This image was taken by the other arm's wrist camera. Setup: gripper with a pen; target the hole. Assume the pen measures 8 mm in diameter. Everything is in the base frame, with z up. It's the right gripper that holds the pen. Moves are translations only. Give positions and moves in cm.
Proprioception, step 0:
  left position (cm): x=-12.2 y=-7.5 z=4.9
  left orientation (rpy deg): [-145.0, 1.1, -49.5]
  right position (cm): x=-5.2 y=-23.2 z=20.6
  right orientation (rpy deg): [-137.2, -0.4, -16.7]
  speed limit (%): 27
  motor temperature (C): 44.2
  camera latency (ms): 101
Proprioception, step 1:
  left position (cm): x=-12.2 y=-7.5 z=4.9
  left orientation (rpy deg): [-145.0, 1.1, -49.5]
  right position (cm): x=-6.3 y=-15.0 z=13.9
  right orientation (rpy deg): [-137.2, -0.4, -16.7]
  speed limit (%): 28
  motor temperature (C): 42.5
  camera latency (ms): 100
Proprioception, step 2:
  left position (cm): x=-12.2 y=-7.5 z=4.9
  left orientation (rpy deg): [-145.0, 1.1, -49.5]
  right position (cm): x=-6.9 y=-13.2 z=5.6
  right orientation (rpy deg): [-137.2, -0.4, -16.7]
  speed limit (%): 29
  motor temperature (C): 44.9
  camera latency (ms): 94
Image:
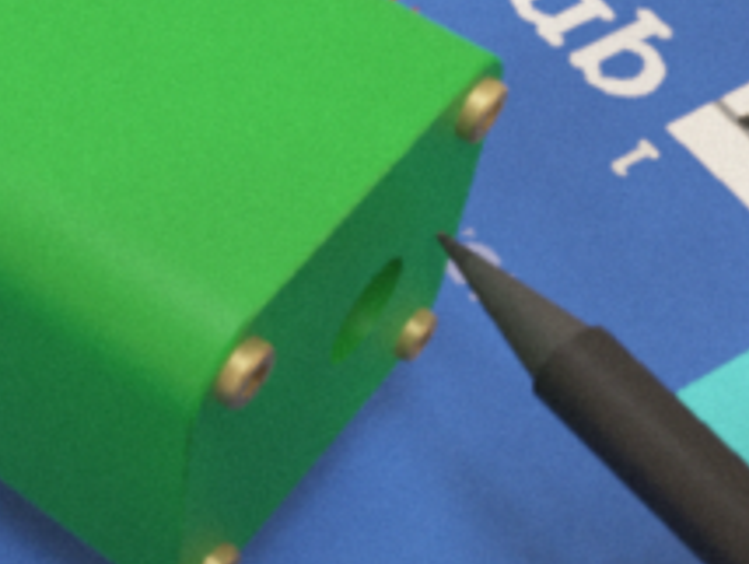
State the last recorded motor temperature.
44.9 C
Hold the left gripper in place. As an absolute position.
x=-12.2 y=-7.5 z=4.9
